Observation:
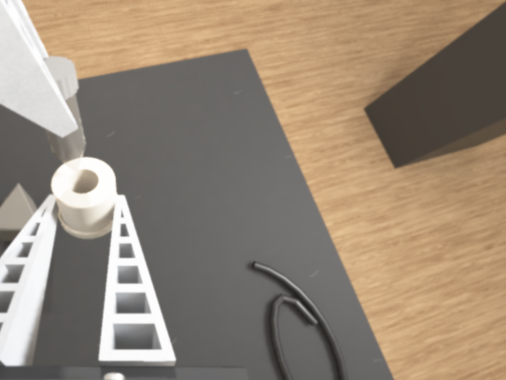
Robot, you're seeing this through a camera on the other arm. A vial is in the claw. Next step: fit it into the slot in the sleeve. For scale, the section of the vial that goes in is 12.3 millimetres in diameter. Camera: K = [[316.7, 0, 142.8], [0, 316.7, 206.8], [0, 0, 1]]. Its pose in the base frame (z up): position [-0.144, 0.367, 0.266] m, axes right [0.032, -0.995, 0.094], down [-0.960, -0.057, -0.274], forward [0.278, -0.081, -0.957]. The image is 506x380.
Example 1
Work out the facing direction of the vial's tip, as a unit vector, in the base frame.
[-0.38, -0.12, -0.92]
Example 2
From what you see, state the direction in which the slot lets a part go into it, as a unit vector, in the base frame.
[-0.29, -0.08, -0.95]
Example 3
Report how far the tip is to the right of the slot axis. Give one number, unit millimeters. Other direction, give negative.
-2.1
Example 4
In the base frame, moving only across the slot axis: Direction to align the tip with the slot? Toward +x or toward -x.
-x
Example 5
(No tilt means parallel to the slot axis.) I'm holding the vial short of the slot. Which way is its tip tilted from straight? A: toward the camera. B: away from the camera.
A
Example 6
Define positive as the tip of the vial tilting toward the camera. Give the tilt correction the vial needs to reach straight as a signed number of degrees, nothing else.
-6
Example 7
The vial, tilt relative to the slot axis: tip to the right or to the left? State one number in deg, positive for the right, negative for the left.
1
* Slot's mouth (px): [83, 180]
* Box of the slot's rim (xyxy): [67, 168, 99, 193]
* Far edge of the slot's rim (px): [80, 169]
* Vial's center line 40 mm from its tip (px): [48, 70]
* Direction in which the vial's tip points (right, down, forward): [0.02, 0.62, 0.78]
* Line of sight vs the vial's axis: 47 deg
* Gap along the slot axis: 4.9 mm
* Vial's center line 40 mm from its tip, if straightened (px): [52, 78]
